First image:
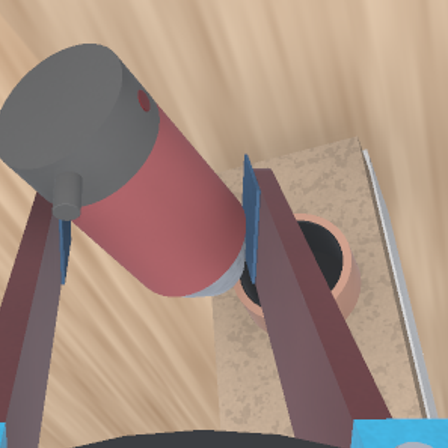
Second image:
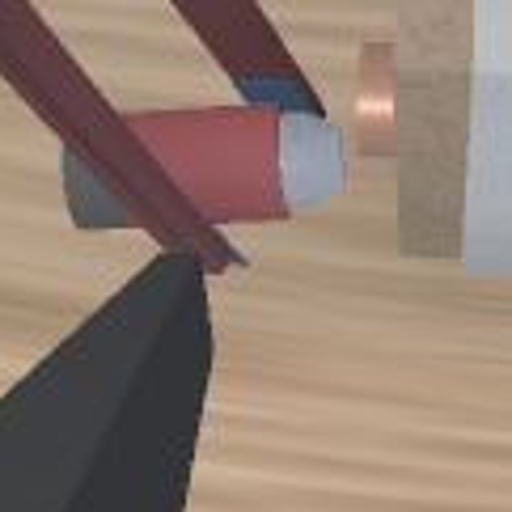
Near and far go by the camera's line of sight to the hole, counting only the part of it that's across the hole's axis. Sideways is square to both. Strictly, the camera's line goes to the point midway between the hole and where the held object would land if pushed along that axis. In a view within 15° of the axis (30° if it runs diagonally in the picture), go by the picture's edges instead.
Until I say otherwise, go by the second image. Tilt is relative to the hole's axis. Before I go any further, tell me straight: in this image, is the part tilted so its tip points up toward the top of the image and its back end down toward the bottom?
Yes
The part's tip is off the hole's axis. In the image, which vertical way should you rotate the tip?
Down
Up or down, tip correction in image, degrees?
Down 6°
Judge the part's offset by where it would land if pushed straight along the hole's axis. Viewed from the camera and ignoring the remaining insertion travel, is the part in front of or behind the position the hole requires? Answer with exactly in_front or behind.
in_front
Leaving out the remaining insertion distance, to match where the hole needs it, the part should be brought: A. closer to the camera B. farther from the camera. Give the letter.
B
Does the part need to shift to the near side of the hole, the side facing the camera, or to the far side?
far
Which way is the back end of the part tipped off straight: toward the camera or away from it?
The back end is tipped toward the camera.
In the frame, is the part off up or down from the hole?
down
